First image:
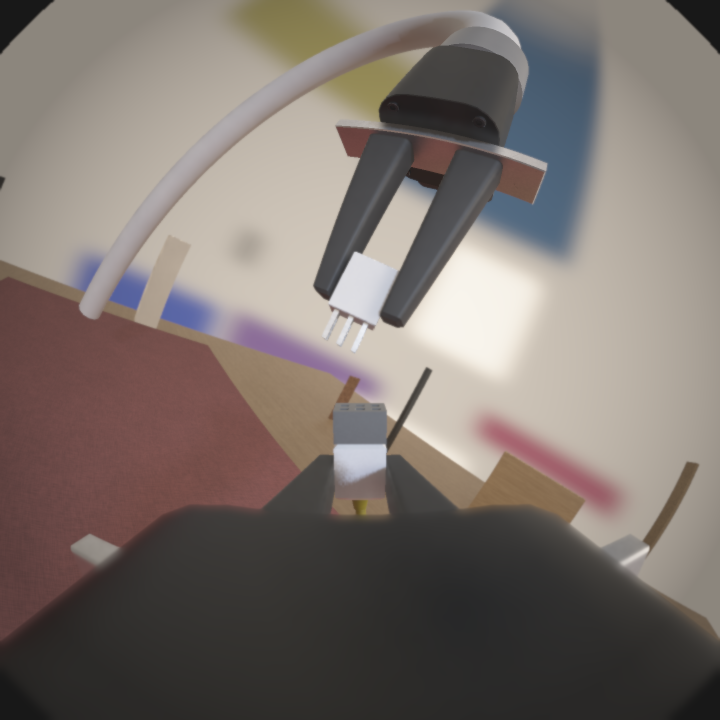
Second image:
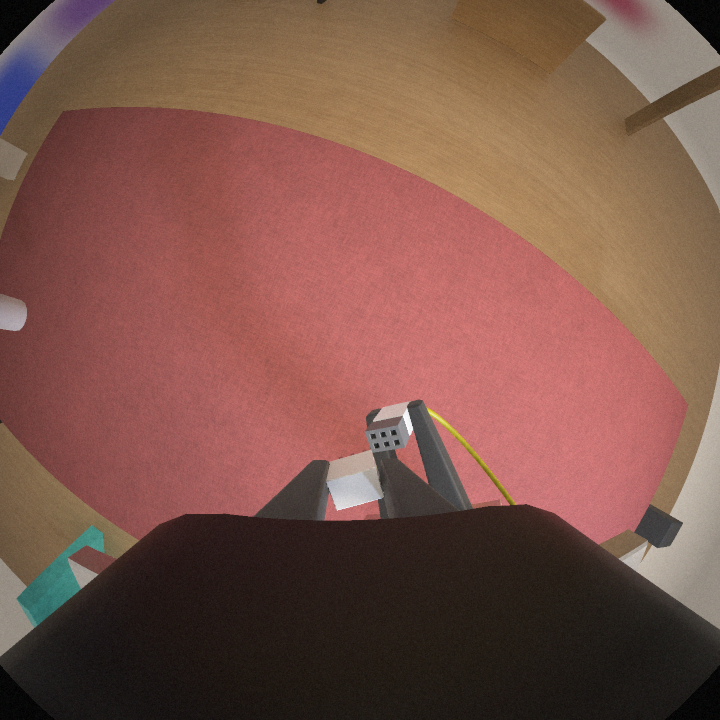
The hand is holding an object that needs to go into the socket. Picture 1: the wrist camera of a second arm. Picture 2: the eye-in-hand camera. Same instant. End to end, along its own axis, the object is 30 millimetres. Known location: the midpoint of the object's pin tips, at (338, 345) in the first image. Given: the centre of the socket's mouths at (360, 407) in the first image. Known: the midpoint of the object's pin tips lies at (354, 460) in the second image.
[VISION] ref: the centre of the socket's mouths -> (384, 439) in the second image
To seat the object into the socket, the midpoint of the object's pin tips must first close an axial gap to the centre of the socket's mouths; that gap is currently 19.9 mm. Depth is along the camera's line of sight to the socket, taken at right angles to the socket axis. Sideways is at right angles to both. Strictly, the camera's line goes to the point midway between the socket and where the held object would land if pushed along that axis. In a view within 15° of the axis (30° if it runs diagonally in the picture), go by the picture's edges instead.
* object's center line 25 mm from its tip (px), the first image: (371, 278)
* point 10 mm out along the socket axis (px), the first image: (360, 376)
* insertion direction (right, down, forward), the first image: [0.00, 1.00, 0.08]
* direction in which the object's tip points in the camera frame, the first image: [-0.42, 0.90, -0.05]
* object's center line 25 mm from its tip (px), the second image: (355, 484)
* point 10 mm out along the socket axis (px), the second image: (378, 450)
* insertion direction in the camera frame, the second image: [0.34, -0.23, 0.91]
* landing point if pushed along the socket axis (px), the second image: (370, 438)
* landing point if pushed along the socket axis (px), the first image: (339, 405)
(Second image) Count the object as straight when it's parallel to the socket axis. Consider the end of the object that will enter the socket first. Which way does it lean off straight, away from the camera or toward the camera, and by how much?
Away from the camera, 23°
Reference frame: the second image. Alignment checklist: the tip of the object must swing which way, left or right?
right
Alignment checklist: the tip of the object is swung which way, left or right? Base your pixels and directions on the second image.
left
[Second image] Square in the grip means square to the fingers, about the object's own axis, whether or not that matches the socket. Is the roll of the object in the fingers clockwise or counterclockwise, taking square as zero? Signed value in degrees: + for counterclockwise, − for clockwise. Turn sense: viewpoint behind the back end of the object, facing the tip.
16
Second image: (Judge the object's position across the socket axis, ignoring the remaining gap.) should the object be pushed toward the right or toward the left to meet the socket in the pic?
toward the right
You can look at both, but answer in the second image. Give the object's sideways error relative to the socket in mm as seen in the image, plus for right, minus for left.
-6 mm
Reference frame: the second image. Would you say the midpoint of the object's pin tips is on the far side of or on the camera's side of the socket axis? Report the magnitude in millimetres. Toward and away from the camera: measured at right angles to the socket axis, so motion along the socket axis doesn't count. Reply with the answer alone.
far side, 4 mm
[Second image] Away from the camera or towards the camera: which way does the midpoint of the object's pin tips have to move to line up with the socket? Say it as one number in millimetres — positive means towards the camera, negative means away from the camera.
4
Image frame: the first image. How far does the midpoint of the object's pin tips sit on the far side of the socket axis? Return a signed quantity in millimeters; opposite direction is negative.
2
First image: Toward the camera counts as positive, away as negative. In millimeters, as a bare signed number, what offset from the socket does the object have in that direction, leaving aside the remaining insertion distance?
-2
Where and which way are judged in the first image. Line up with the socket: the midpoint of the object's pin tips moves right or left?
right
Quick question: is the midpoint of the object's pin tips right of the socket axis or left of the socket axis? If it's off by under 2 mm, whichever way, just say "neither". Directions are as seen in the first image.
left
